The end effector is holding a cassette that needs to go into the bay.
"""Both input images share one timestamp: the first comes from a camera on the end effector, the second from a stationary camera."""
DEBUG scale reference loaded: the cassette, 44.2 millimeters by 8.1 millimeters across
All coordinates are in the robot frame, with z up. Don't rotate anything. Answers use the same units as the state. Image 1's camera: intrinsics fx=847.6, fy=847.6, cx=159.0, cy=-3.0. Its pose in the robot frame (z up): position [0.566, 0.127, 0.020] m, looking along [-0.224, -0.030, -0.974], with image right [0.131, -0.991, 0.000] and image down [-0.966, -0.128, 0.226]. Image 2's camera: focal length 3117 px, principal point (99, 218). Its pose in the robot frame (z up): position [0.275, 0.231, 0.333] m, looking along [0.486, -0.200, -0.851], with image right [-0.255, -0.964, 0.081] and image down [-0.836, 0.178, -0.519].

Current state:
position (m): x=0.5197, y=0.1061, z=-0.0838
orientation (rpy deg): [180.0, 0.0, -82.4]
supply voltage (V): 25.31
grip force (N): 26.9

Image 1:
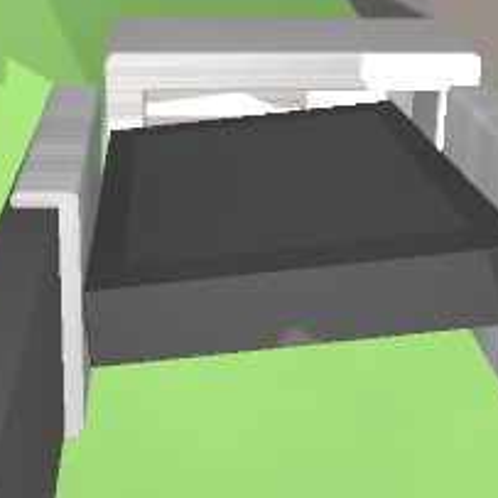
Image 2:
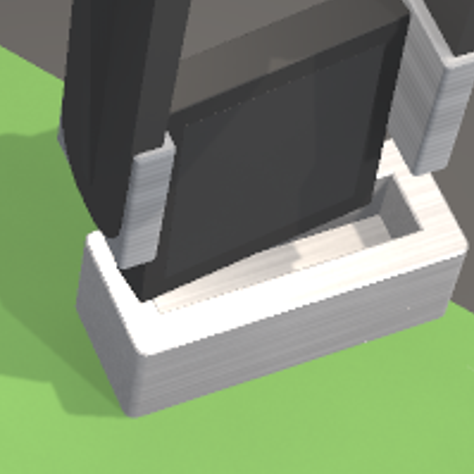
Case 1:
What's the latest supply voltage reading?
25.31 V

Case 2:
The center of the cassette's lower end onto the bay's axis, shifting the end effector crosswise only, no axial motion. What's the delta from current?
x=0.0009, y=-0.0068, z=0.0000

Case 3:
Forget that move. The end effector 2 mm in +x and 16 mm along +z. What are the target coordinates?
x=0.5217, y=0.1061, z=-0.0678
